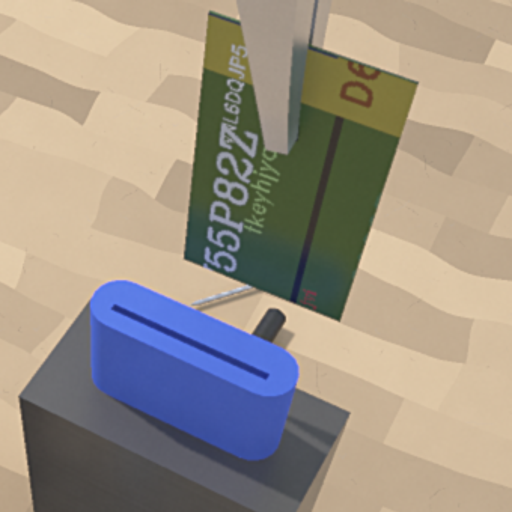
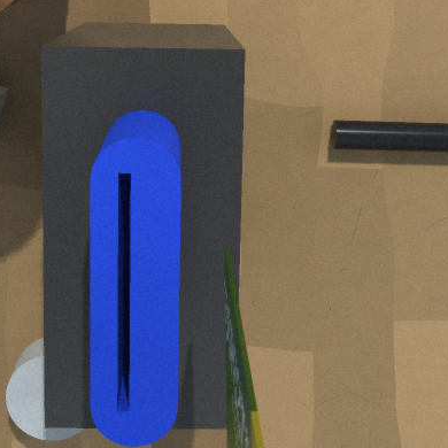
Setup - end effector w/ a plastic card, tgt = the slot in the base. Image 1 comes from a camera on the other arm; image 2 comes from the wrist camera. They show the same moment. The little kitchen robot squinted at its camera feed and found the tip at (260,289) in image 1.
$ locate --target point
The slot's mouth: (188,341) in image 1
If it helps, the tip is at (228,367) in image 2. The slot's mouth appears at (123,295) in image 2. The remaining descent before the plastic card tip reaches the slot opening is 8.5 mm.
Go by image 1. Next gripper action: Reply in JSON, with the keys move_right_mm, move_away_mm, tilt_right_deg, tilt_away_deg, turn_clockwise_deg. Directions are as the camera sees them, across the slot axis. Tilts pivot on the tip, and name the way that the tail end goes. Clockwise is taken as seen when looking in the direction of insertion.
{"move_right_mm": -19.7, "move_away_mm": -17.6, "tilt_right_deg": 0, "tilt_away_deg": 0, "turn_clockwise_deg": 2}
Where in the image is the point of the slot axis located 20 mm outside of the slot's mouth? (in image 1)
(193,299)
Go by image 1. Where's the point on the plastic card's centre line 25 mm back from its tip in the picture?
(272,232)
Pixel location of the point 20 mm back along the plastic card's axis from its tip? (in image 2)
(233,412)
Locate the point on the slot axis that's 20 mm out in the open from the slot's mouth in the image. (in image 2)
(117,331)
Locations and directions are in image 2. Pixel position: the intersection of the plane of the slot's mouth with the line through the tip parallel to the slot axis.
(225,350)
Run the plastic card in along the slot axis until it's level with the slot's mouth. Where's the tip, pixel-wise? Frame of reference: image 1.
(257,307)
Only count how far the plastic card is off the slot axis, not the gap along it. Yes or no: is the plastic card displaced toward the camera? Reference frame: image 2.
No
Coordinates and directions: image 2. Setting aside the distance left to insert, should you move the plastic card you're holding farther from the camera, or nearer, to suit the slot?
Nearer
